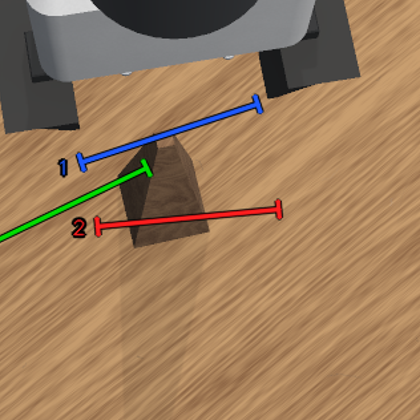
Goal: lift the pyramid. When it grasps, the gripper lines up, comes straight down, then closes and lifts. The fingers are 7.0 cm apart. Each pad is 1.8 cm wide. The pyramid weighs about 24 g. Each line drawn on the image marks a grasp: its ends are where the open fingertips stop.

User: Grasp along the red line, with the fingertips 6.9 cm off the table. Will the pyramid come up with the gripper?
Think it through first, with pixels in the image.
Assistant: Open fingertips: (97, 226) and (278, 209)
Way in: clear.
Between the pads: nothing. They close 1.2 cm to the side of it.
Answer: No
